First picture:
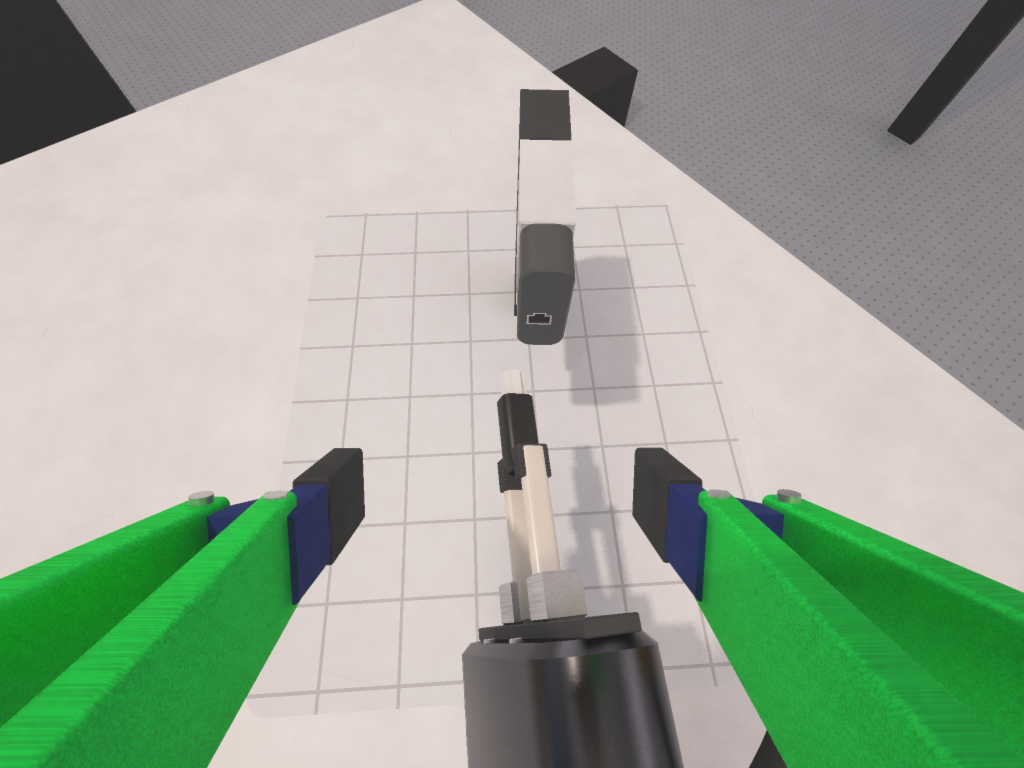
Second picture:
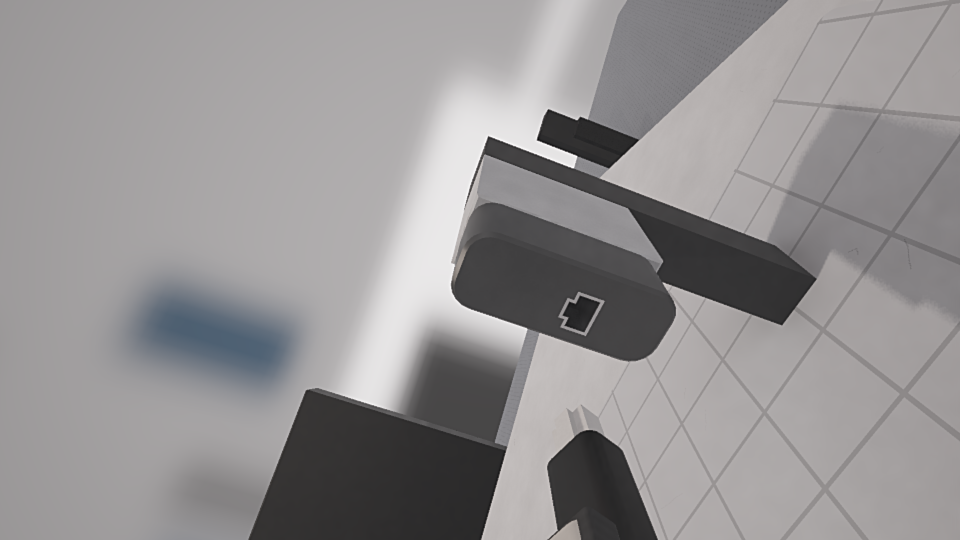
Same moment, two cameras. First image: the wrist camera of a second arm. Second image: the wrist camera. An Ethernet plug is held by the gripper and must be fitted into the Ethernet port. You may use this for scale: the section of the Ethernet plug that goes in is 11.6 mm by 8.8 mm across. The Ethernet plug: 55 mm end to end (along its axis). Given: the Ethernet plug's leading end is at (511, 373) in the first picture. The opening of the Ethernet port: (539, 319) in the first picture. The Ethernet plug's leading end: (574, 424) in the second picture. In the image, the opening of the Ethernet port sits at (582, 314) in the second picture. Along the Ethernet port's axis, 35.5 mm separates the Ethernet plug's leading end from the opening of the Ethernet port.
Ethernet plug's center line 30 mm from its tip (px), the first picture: (517, 425)
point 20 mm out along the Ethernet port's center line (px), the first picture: (539, 349)
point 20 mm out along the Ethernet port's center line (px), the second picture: (591, 348)
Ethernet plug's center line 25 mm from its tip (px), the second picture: (593, 490)
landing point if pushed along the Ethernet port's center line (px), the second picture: (562, 350)
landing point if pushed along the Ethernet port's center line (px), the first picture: (512, 319)

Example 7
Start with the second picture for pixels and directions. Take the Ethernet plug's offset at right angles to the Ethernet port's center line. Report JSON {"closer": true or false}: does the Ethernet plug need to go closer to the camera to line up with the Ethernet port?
{"closer": true}

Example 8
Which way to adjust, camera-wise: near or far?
Near.

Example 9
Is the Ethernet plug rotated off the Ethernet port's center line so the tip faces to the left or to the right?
left

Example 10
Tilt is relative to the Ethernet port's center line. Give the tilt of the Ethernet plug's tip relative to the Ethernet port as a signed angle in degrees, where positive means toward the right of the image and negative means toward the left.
-4°

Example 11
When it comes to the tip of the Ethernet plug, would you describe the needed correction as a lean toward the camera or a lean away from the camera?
Toward

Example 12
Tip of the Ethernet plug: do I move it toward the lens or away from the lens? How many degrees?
Toward the lens, 6°

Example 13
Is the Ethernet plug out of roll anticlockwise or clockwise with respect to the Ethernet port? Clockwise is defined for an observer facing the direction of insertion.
clockwise

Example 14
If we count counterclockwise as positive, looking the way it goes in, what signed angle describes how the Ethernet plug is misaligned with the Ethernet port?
-19°

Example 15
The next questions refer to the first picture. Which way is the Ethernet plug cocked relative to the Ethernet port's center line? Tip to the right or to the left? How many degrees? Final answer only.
left, 7°
